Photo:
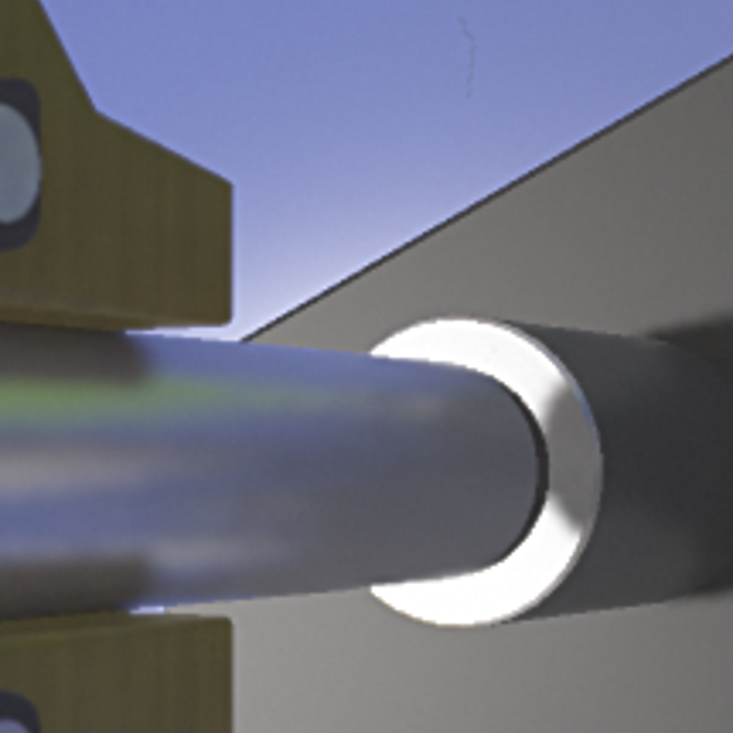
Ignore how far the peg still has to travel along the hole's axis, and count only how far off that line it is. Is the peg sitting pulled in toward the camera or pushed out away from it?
Pulled in toward the camera, 4.2 mm.
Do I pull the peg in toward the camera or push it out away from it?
Push it out away from the camera, 4.2 mm.
